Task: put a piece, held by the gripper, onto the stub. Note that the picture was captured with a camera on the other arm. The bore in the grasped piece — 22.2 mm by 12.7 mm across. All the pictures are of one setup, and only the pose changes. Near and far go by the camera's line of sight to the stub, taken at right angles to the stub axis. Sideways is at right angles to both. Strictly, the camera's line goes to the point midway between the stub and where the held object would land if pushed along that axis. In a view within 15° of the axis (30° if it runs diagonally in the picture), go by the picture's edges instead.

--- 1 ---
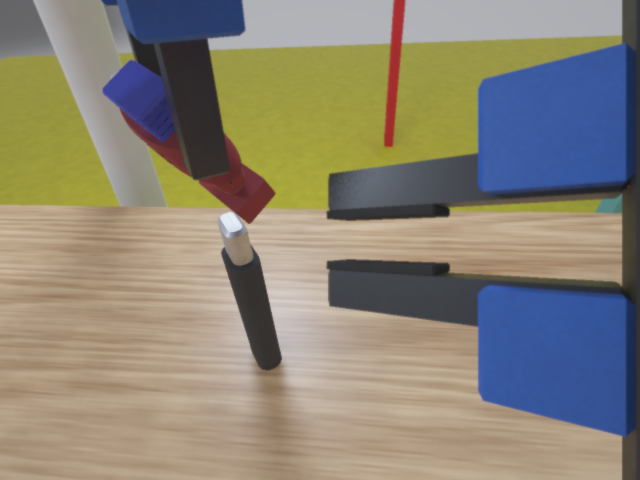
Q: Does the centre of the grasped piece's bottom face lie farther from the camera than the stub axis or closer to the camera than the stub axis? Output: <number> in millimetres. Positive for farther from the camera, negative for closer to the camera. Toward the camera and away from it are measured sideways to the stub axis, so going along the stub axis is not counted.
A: -4

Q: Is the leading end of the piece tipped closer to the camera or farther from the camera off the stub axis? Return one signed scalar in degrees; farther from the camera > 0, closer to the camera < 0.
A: +22

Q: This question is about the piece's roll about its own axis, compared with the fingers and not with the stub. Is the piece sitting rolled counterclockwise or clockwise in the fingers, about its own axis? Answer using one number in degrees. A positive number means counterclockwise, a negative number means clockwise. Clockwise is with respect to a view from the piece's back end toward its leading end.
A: +10
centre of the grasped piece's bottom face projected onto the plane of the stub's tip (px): (250, 222)

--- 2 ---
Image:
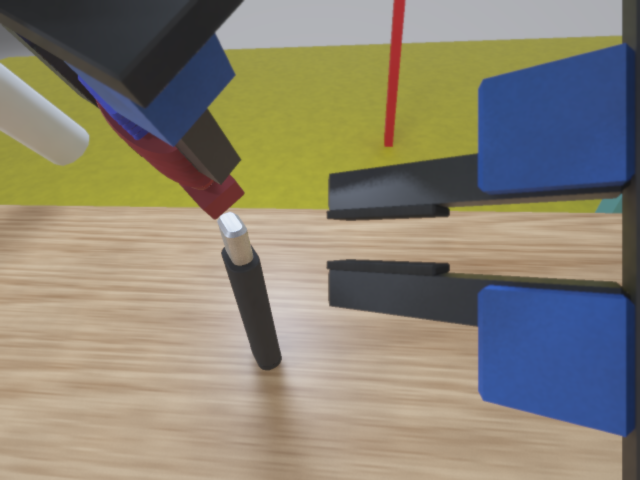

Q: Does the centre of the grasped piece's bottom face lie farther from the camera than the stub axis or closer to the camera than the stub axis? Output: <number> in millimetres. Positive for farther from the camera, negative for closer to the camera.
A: +3

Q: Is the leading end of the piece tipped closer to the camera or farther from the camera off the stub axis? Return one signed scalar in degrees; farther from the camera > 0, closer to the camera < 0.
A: +26

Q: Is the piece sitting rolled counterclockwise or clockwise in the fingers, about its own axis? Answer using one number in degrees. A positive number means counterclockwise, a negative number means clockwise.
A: -12
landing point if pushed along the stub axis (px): (221, 220)

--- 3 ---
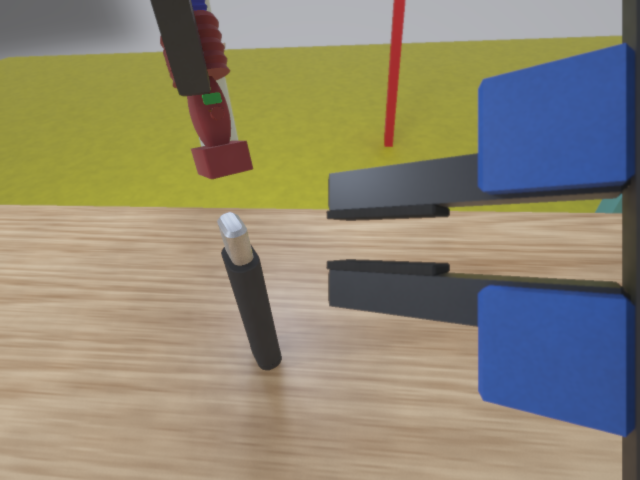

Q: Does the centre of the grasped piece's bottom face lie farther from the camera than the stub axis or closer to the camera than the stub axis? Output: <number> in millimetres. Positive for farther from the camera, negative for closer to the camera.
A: 0

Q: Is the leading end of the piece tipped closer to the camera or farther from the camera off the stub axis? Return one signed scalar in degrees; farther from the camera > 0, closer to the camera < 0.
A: -21

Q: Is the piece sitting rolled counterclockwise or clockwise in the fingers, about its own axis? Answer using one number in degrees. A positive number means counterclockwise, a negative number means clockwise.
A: +19
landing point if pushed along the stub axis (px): (236, 220)

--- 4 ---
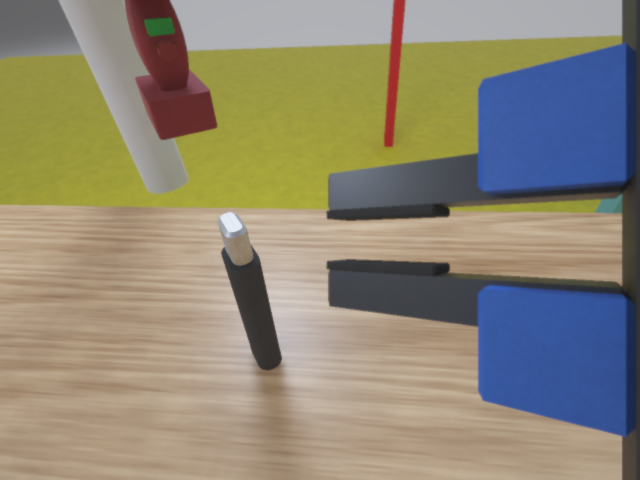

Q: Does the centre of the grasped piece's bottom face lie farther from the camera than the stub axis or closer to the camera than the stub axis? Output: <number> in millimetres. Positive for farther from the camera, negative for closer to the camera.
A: -16

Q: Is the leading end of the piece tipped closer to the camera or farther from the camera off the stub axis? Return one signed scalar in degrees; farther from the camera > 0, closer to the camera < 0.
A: +1
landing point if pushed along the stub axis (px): (220, 245)

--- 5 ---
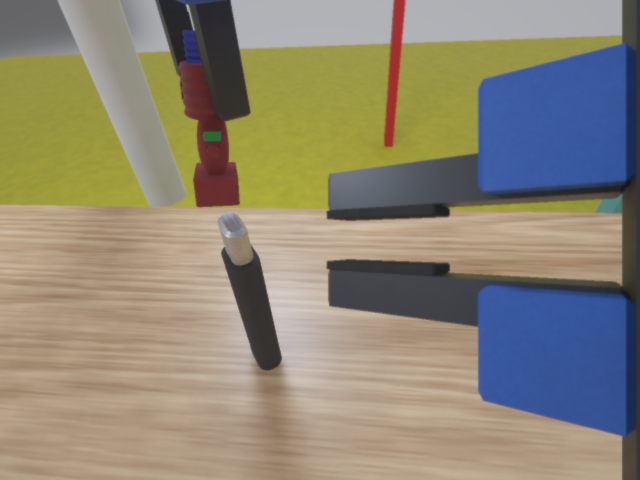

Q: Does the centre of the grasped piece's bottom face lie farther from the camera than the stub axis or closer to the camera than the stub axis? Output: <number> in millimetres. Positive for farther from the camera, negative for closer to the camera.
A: +4

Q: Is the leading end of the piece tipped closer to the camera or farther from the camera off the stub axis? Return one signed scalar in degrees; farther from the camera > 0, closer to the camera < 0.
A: -10

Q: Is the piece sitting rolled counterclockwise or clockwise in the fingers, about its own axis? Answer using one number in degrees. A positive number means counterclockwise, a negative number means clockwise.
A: -16
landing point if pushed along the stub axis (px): (225, 218)

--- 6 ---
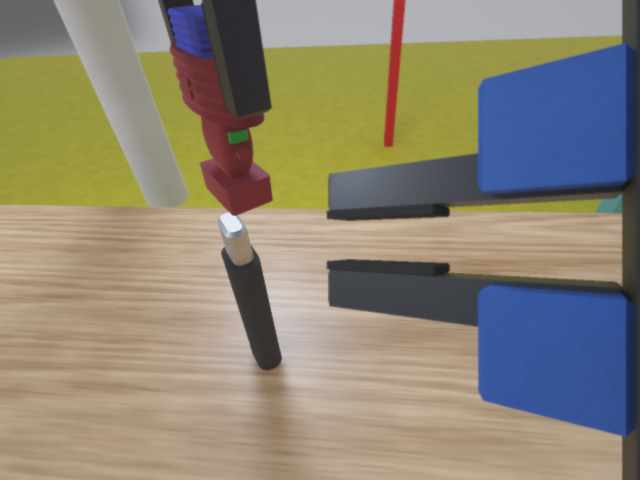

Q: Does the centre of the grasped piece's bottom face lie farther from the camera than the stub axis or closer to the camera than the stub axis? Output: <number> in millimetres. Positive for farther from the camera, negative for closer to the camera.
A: -13

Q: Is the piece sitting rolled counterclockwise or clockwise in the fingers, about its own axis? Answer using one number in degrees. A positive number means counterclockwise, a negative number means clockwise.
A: +6
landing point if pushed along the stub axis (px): (248, 234)

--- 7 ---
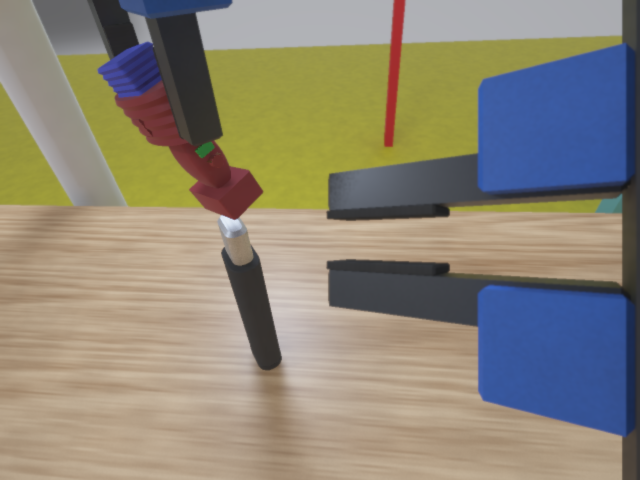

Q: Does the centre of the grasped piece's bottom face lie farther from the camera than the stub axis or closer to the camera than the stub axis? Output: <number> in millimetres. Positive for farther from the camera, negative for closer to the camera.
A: -6

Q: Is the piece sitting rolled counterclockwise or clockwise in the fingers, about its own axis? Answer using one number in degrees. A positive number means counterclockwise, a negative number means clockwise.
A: +10
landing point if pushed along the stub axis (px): (240, 227)

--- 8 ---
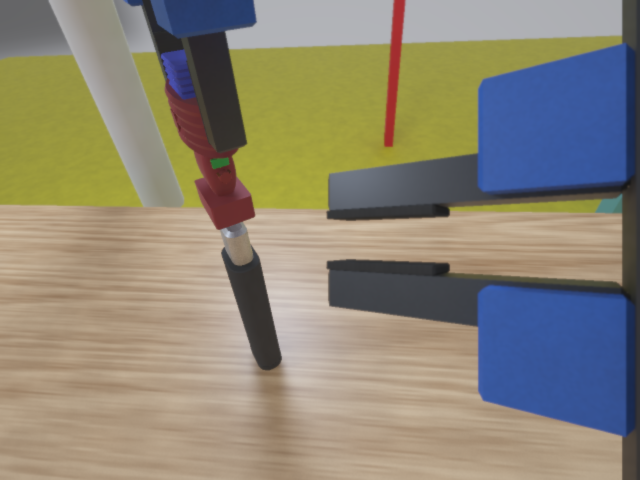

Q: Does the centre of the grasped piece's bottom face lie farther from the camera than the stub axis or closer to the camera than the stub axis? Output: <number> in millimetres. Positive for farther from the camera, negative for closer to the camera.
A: 0

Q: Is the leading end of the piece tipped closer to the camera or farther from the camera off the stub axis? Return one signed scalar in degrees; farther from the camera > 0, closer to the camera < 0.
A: 0

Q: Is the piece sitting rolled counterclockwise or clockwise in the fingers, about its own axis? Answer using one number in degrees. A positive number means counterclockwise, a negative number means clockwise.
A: 0
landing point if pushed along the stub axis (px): (230, 221)
